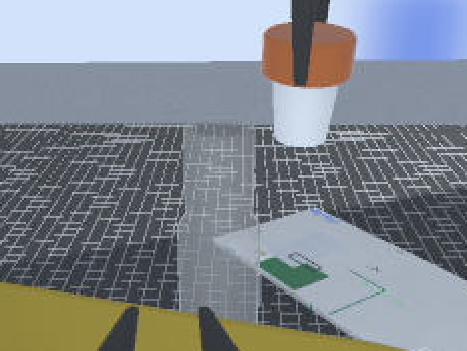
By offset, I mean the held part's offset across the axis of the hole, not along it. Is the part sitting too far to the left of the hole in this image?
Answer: No
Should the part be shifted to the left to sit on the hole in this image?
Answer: Yes
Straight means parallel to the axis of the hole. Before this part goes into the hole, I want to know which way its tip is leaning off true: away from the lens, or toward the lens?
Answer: Away from the lens
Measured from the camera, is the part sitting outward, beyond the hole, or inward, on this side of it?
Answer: Inward
